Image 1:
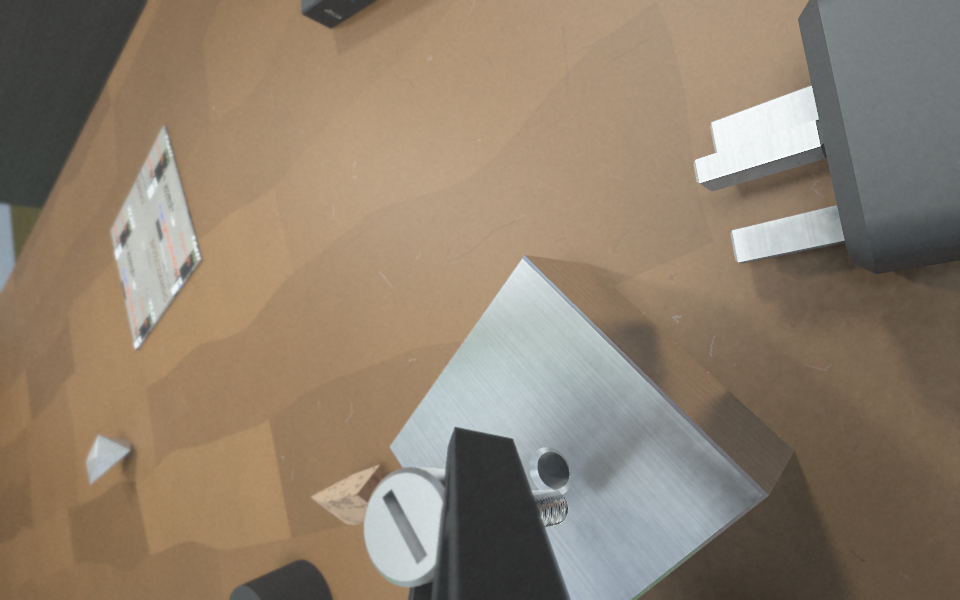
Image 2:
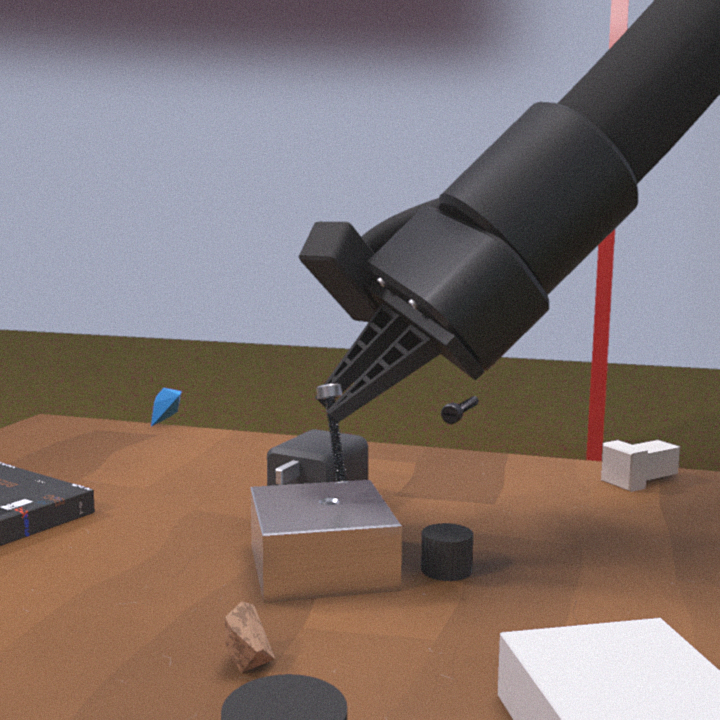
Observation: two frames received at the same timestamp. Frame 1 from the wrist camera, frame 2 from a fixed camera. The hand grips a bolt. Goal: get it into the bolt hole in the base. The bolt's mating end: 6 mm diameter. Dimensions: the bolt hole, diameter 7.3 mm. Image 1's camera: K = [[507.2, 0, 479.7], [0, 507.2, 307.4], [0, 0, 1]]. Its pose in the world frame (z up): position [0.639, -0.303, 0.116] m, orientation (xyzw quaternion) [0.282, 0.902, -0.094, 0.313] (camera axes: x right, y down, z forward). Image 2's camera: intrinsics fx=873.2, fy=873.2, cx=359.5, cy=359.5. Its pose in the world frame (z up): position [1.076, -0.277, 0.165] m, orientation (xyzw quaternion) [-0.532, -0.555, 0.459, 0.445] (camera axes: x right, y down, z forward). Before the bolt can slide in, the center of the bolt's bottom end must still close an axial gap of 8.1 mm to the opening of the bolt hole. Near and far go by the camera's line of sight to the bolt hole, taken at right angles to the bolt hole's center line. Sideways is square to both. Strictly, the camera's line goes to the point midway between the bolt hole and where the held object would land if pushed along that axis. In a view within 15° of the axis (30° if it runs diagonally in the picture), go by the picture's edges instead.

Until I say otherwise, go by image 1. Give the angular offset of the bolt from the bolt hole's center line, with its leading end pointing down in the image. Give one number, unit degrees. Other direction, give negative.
9

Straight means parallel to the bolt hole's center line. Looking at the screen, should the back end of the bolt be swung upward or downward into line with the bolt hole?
downward

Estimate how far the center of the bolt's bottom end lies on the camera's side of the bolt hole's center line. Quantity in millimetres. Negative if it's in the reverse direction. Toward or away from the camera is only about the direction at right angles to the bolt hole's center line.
2.5

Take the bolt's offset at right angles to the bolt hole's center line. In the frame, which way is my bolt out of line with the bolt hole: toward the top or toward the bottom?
bottom

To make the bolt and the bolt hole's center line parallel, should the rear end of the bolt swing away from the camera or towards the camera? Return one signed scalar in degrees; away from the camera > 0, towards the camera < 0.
18
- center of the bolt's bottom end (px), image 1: (552, 507)
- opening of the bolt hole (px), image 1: (550, 471)
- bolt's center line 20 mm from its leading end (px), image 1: (505, 512)
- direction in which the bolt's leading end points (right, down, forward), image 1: [0.46, 0.29, 0.84]
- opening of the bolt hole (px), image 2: (328, 501)
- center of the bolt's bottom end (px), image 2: (341, 482)
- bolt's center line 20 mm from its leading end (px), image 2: (335, 439)
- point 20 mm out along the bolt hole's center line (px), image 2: (328, 459)
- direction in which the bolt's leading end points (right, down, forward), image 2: [0.14, 0.98, -0.13]
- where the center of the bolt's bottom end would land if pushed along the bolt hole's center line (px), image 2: (341, 499)
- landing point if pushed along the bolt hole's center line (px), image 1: (574, 493)
